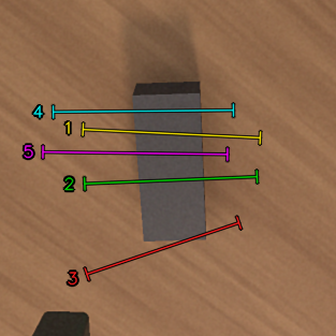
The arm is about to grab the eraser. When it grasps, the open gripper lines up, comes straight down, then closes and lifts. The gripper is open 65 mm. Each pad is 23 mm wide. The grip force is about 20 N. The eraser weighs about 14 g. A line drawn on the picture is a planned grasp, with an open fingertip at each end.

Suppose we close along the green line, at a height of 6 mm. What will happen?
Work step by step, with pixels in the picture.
Open fingertips: (84, 183) and (257, 176)
Way in: clear.
The fingers overlap it by 7 mm from their tips.
Width at the pads: 23 mm
Once gripped, the pads press on it head-on.
Weight: about 14 g
Center of mass: (171, 162), 7 mm horizontally from the middle of where it's gripped
The pads can hold that.
Answer: It's held firmly, and lifts cleanly.
